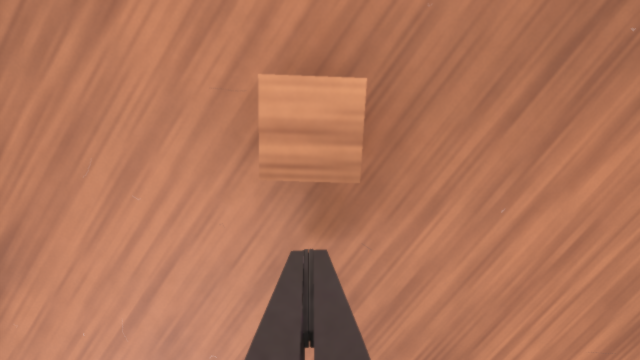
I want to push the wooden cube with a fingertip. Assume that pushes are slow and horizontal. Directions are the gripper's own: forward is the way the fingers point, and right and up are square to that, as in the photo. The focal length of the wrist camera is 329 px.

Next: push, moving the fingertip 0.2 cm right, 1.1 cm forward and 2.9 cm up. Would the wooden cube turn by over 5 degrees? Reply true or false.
false

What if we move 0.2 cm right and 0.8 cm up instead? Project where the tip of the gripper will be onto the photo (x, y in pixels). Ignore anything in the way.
(314, 237)
